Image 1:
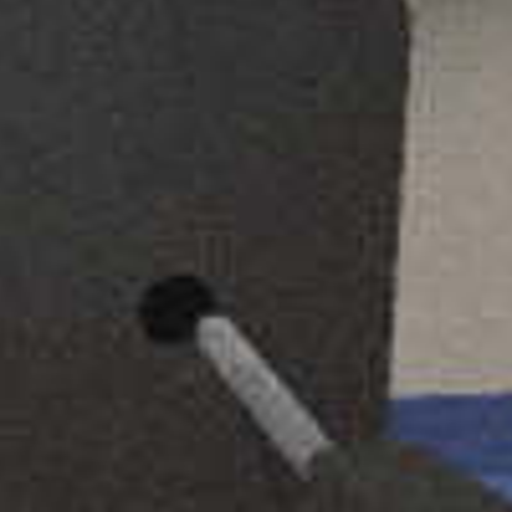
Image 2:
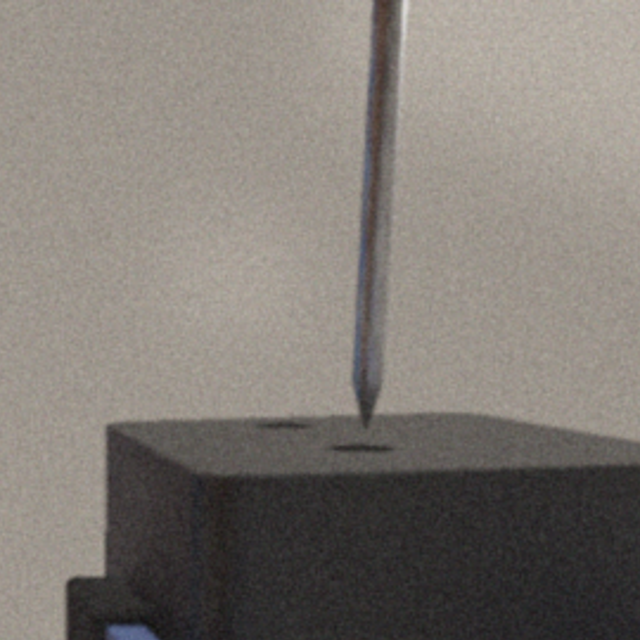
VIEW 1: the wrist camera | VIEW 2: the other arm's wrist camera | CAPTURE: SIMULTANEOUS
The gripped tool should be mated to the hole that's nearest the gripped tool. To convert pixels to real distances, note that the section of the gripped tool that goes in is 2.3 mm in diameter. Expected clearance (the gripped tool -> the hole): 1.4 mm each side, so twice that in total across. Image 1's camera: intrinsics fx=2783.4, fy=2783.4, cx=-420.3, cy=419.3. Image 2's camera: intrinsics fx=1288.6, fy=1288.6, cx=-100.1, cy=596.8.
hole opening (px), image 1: x=178, y=311
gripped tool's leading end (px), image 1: x=203, y=319
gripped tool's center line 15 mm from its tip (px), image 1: x=258, y=388
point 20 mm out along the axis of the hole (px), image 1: x=250, y=406
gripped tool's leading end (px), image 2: x=365, y=428
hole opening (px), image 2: x=360, y=448
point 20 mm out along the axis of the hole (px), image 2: x=373, y=177
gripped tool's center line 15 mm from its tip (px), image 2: x=376, y=223
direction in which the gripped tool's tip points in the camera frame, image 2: [0.02, 0.98, 0.22]
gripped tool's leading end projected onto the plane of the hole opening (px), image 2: x=364, y=450
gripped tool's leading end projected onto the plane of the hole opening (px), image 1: x=197, y=312

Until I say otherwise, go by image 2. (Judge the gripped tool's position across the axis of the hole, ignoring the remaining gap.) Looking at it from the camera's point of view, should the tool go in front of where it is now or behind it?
behind

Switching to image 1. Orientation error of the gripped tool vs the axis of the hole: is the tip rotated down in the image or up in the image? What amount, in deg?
0 degrees

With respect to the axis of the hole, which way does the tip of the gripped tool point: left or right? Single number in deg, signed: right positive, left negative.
0
